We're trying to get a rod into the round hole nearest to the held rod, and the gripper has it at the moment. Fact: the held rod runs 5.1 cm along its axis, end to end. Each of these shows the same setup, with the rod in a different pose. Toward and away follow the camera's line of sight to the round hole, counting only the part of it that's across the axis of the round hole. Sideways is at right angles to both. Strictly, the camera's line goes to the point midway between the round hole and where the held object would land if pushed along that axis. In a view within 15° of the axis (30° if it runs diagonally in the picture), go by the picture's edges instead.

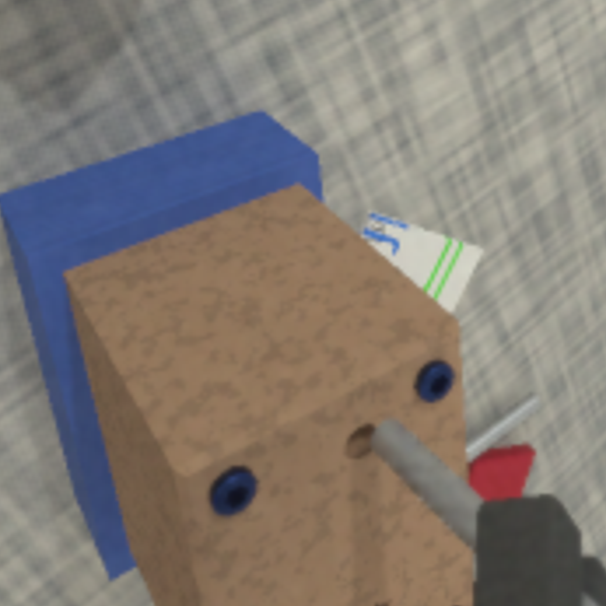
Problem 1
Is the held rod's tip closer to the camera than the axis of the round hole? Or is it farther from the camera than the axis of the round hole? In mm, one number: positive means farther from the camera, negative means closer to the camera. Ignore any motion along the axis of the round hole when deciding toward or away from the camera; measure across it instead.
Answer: -3.5
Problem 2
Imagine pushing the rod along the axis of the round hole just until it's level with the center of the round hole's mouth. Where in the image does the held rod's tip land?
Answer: (364, 412)
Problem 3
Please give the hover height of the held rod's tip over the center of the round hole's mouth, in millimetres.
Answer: 4.8 mm

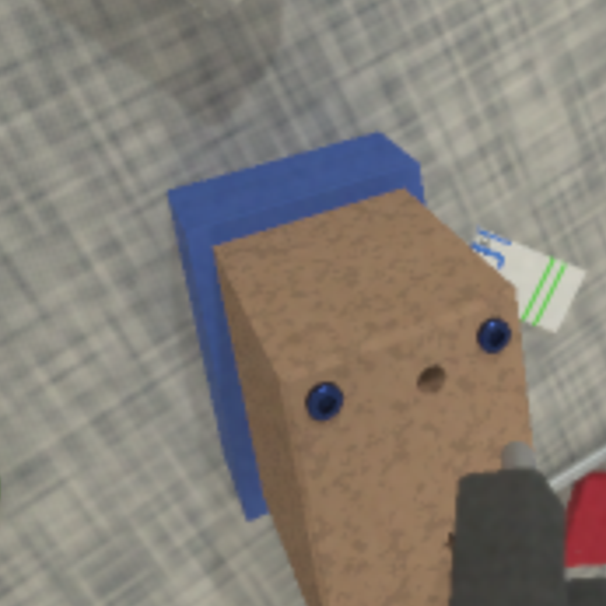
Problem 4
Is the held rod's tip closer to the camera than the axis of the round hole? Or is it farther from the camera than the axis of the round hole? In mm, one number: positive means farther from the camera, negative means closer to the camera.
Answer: -0.4
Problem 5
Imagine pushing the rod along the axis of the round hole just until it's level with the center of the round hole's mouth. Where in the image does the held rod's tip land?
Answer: (443, 367)
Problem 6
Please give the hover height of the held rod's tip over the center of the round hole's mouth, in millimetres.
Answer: 22.7 mm

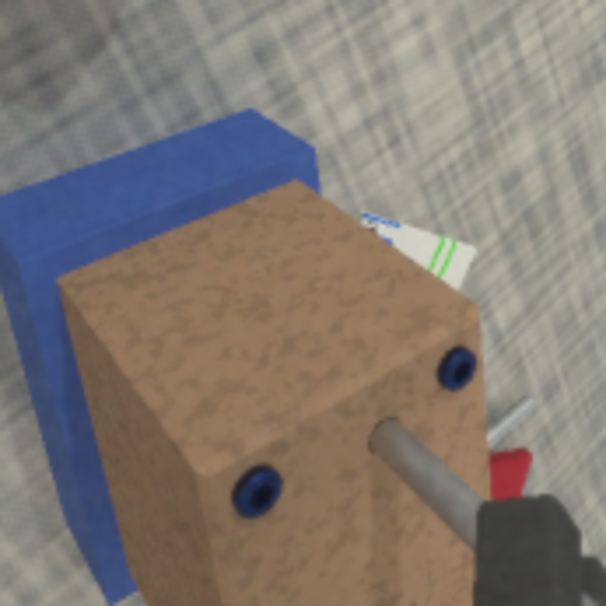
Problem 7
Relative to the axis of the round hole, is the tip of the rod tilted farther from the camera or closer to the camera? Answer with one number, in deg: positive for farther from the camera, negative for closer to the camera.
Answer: 0
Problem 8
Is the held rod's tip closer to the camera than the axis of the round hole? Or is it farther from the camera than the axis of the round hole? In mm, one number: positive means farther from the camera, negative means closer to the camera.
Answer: 0.0
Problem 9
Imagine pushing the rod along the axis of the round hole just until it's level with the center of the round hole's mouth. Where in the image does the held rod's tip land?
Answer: (385, 435)
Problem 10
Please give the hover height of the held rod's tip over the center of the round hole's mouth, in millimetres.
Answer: 0.2 mm

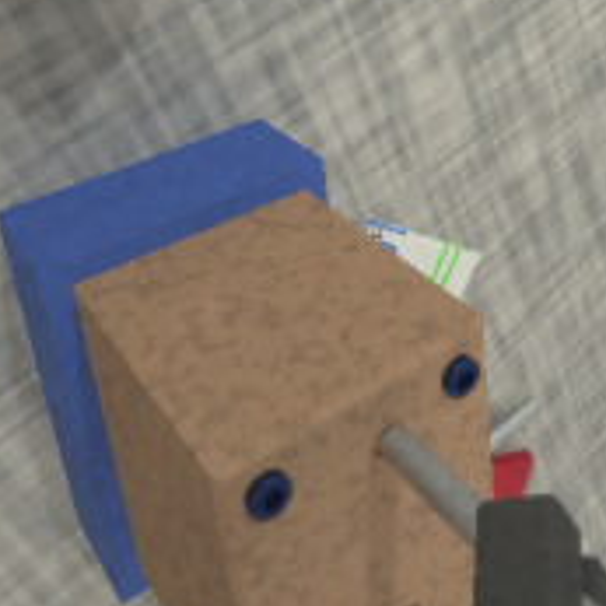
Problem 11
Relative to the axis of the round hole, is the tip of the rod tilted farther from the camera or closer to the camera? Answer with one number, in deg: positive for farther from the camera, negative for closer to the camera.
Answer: 4
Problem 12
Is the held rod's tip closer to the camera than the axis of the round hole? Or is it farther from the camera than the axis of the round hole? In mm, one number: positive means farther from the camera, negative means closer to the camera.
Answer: -2.4
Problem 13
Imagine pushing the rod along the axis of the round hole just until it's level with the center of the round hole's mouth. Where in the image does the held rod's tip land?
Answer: (383, 430)
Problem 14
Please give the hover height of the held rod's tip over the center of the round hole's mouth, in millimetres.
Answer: 2.2 mm

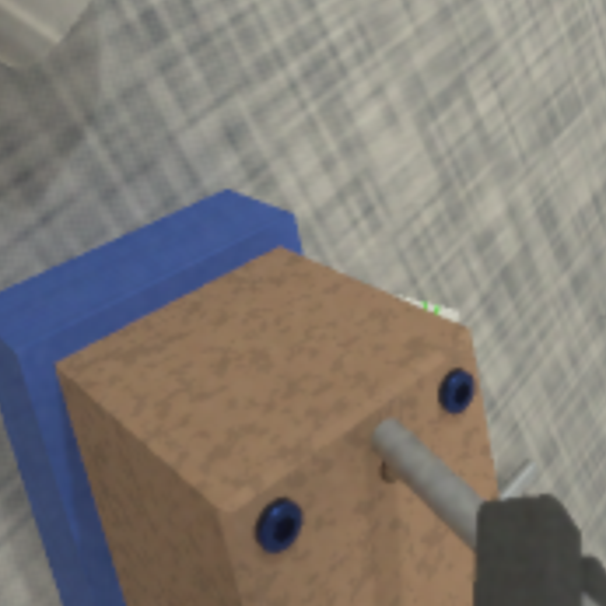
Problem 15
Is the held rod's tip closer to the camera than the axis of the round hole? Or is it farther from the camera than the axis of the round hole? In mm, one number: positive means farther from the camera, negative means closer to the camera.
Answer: -5.6
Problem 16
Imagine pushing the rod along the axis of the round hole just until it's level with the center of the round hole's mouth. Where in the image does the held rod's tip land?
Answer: (377, 430)
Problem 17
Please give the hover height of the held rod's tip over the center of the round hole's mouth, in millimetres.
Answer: 1.6 mm

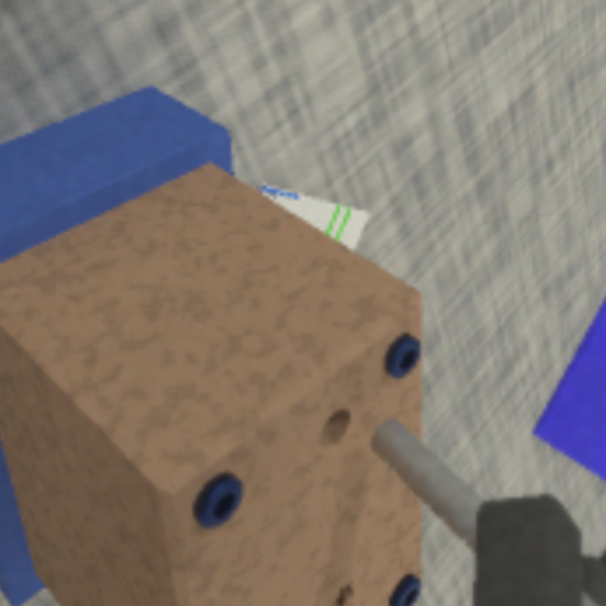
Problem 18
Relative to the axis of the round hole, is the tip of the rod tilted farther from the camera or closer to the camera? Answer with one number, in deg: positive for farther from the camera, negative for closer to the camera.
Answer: 10
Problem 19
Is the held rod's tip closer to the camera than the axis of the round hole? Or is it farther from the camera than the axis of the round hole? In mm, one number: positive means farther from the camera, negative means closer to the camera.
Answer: 2.4
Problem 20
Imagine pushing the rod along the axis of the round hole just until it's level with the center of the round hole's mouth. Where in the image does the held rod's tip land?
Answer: (357, 414)
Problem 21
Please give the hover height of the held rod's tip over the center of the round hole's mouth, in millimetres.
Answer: 4.9 mm

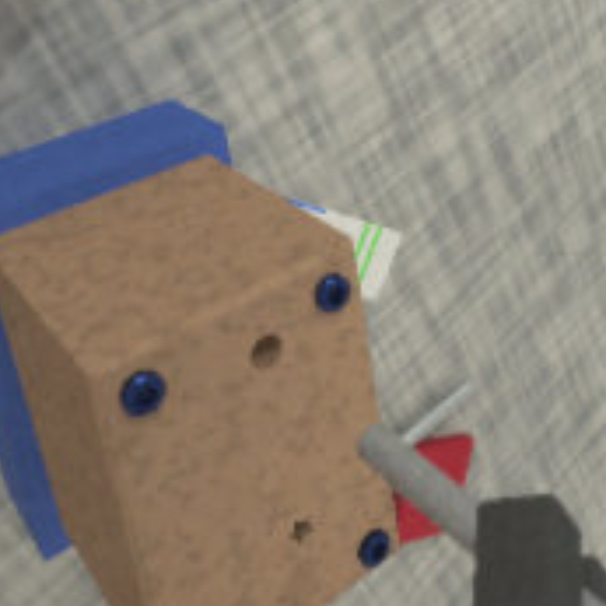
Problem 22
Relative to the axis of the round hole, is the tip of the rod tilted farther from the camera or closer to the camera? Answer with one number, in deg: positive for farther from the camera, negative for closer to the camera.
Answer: -6
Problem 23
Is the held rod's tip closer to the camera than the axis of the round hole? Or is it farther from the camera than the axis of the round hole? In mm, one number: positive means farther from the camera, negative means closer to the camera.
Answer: 2.0
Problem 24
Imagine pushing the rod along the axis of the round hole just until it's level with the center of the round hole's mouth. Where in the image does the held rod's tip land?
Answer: (275, 359)
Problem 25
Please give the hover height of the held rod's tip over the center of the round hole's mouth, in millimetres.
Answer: 22.2 mm

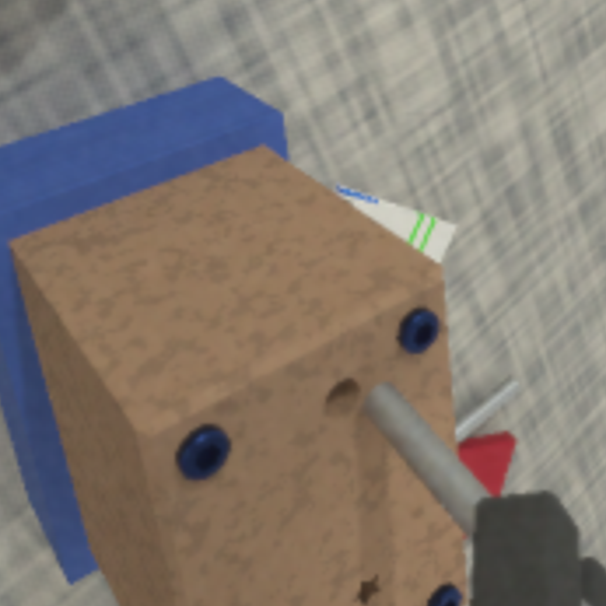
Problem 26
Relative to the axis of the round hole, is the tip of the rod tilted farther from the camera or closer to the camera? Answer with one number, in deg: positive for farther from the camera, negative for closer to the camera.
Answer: -12
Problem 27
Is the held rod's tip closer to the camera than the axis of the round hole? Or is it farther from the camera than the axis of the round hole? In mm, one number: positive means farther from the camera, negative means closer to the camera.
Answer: 2.8
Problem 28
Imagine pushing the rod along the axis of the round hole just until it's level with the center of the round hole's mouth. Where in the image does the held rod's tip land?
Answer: (370, 390)
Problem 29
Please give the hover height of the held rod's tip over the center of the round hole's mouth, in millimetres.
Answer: 1.6 mm
